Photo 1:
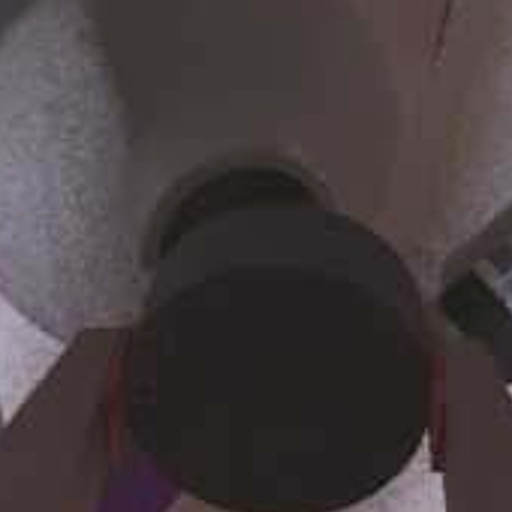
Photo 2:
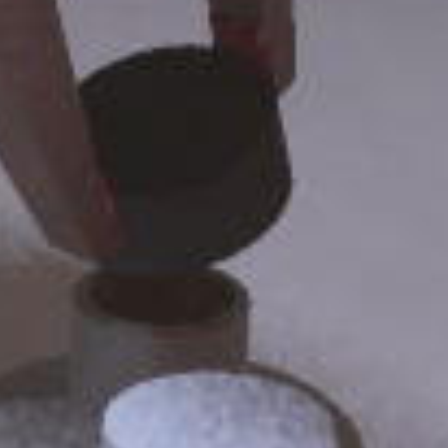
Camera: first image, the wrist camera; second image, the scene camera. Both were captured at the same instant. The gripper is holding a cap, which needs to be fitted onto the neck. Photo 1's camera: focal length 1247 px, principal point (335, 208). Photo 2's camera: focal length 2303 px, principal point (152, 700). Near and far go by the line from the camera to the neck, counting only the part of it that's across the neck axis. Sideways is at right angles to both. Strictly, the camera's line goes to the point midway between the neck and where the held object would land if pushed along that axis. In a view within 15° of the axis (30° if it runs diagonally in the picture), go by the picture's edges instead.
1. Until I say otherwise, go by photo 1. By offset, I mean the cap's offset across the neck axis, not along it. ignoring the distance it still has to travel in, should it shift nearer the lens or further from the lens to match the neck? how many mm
nearer the lens, 2.7 mm

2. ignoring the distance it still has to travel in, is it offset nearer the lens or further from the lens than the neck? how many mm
further from the lens, 2.7 mm

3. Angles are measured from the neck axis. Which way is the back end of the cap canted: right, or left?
It's canted left.

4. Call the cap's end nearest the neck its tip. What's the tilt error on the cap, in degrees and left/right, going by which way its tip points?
19° right

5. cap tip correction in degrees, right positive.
-19
